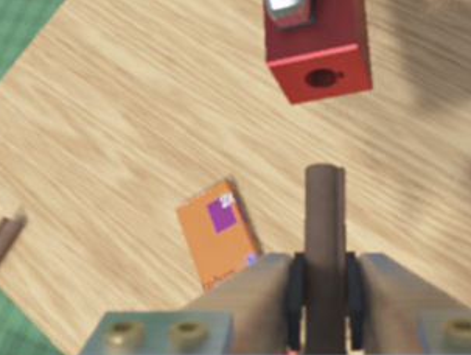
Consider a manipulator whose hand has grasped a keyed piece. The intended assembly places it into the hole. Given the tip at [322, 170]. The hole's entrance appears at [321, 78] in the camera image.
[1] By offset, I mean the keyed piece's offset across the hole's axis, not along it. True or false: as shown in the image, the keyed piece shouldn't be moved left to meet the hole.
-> True

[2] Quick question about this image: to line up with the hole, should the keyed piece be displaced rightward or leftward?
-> It should be displaced rightward.

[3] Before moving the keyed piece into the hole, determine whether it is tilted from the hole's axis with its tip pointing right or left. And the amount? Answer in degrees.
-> Right, 3°

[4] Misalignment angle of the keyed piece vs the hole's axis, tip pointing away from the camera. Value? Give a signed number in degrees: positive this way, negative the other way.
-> 0

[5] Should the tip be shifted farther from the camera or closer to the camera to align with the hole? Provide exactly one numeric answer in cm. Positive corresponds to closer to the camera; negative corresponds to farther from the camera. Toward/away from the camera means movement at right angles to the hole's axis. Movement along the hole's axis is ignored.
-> -0.55

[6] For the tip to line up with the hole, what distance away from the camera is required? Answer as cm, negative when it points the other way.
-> 0.55

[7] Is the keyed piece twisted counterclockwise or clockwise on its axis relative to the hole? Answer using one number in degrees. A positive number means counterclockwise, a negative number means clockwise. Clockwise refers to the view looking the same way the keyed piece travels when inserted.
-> -2

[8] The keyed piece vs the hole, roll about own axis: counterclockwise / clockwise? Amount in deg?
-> Clockwise, 2°

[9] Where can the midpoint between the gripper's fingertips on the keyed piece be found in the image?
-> [325, 269]

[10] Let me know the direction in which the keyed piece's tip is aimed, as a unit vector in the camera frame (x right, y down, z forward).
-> [0.00, -0.96, 0.29]

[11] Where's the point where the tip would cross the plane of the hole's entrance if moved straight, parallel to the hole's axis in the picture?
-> [315, 65]
